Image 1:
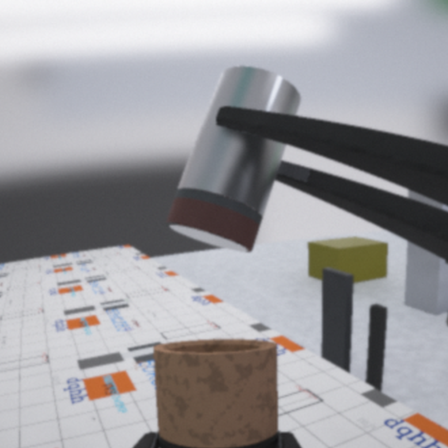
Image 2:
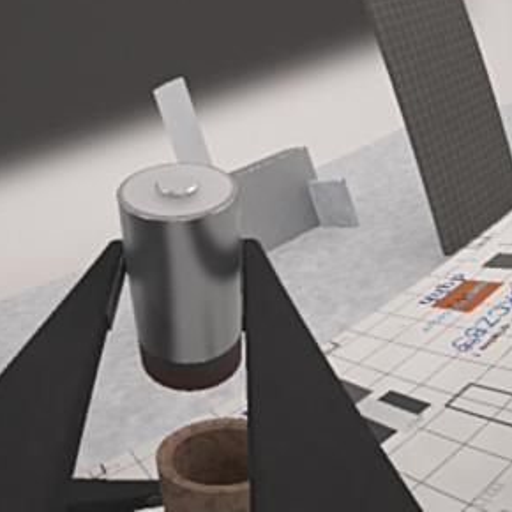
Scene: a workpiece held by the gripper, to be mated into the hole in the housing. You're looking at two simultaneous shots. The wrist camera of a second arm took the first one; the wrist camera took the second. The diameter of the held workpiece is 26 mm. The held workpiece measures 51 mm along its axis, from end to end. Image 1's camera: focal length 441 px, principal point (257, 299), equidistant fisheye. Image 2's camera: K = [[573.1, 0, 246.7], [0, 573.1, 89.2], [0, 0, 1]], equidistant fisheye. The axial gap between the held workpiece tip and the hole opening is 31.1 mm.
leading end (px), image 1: (208, 238)
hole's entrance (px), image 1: (215, 345)
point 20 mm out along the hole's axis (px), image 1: (213, 278)
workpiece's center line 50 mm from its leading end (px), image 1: (260, 88)
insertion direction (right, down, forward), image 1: [0.02, 1.00, 0.02]
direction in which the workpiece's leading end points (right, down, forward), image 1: [-0.30, 0.95, -0.02]
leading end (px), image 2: (191, 356)
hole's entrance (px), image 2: (222, 451)
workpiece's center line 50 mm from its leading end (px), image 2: (177, 187)
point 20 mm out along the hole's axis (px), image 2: (216, 392)
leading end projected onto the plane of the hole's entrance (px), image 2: (202, 451)
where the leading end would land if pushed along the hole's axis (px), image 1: (211, 347)

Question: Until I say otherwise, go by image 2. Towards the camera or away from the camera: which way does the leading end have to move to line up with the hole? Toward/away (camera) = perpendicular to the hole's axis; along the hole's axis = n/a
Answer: towards

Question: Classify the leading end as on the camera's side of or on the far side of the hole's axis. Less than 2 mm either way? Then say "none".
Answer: none

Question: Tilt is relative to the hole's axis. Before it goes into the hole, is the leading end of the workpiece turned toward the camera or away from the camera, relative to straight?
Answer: away

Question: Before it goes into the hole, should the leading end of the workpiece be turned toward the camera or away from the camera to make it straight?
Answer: toward

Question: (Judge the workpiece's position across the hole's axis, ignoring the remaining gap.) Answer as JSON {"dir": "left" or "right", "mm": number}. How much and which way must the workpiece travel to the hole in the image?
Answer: {"dir": "right", "mm": 6}
